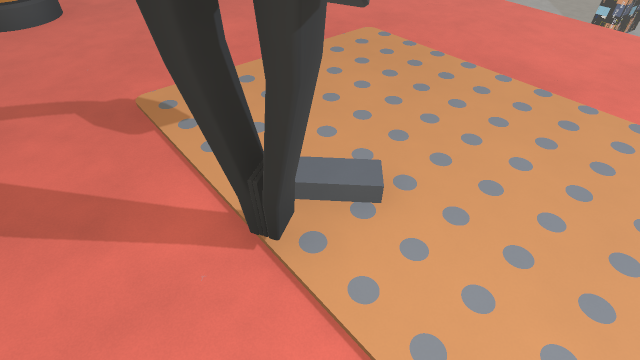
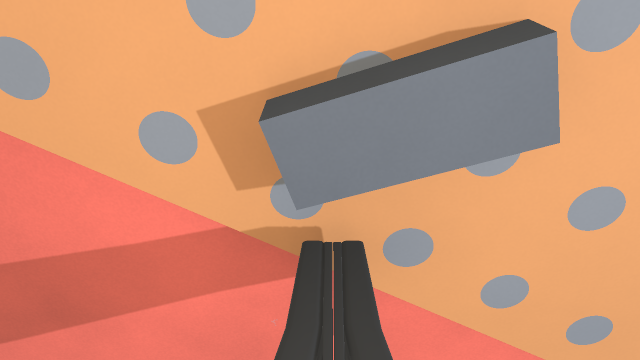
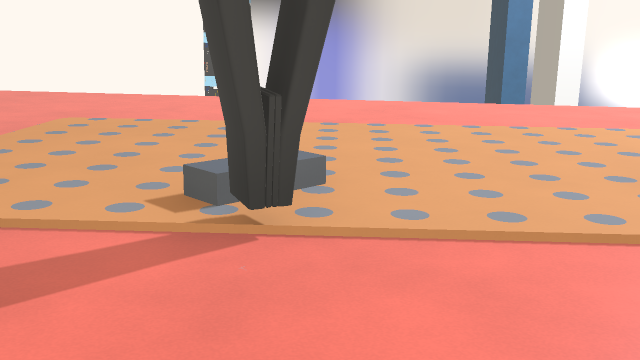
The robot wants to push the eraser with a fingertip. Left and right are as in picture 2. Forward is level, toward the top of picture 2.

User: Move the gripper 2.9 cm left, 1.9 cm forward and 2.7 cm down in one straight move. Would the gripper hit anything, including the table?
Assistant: Yes.

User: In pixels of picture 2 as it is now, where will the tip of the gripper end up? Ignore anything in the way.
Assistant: (227, 148)

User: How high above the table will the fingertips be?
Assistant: -2.0 cm
